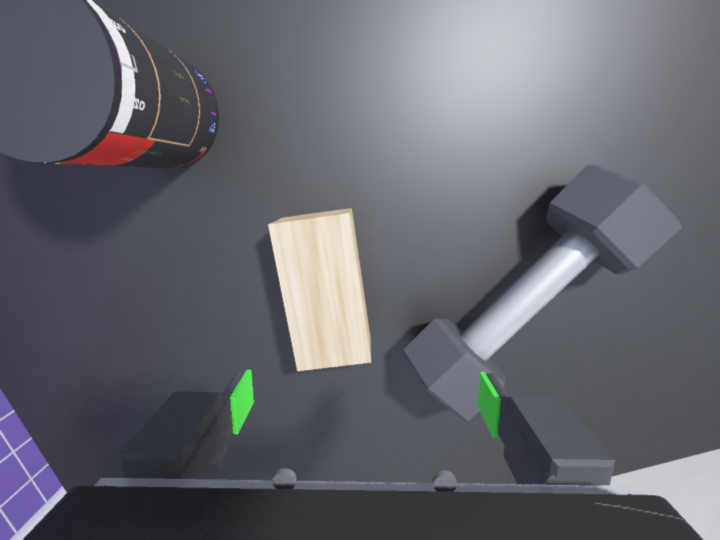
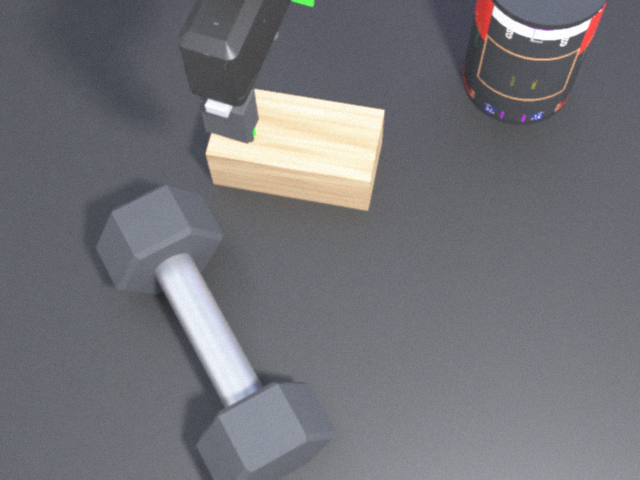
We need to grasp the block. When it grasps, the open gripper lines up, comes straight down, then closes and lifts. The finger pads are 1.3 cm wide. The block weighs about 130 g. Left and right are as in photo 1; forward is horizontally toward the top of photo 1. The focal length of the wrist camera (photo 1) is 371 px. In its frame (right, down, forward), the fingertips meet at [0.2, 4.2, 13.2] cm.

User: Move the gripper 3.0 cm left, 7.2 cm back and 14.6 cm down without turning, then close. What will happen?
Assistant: The fingers miss it, and close on air.

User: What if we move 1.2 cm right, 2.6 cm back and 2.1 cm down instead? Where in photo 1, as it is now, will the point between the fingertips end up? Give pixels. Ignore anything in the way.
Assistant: [392, 416]

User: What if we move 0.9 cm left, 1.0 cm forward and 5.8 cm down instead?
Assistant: [347, 305]
